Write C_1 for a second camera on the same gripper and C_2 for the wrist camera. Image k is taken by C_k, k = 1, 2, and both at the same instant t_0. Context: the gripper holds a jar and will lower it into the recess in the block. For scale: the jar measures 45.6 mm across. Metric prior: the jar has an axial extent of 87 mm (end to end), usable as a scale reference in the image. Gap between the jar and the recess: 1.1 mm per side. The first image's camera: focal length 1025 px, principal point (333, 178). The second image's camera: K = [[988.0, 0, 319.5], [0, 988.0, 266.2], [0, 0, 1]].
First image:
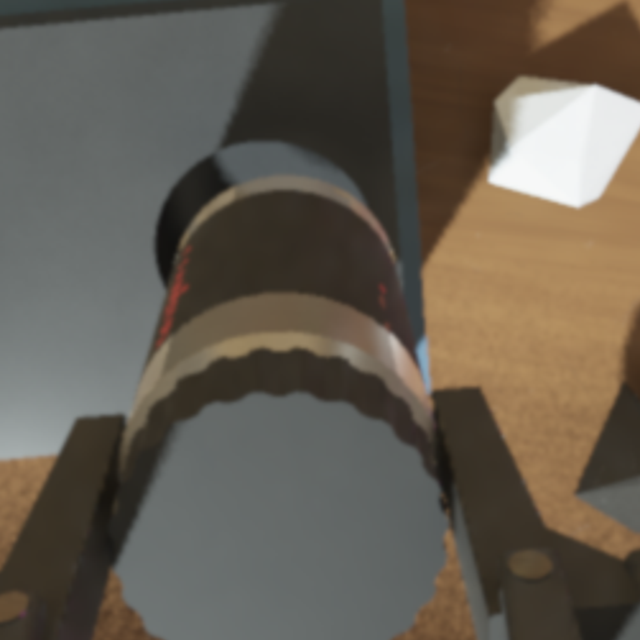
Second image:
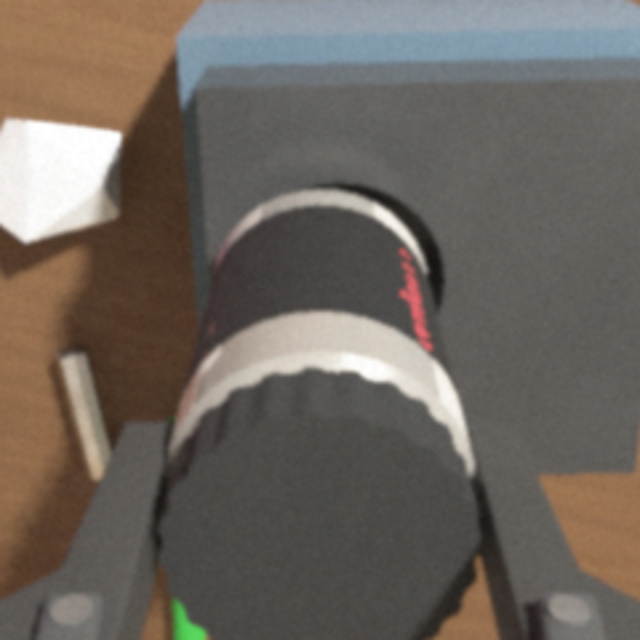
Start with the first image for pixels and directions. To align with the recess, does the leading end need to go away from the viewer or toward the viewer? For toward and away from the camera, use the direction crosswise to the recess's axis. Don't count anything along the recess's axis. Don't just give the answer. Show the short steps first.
The first image: leading end at (285, 277), recess at (265, 248)
The second image: leading end at (319, 288), recess at (338, 284)
Let g be the gap along the axis, d the offset away from the first image's camera, and s the offset to the right in the first image
s ≈ 4.6 mm
In the first image it looks 5.7 mm out along the axis: 0.36 g + 0.93 d - 0.03 s = 5.7
In the second image it looks 0.6 mm out along the axis: 0.4 g - 0.9 d - 0.16 s = 0.6
Solving: g = 9.3 mm, d = 2.7 mm
Final answer: toward
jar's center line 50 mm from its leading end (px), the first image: (283, 398)
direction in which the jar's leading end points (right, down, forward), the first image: [-0.04, -0.30, 0.95]
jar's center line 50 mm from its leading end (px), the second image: (319, 409)
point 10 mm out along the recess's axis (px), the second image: (339, 303)
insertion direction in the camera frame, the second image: [0.00, -0.39, 0.92]
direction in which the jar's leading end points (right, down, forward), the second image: [0.00, -0.39, 0.92]
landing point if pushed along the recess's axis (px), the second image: (319, 271)
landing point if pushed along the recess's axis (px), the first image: (286, 260)

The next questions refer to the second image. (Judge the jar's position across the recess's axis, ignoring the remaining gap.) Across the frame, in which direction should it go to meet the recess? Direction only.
right

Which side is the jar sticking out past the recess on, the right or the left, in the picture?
left
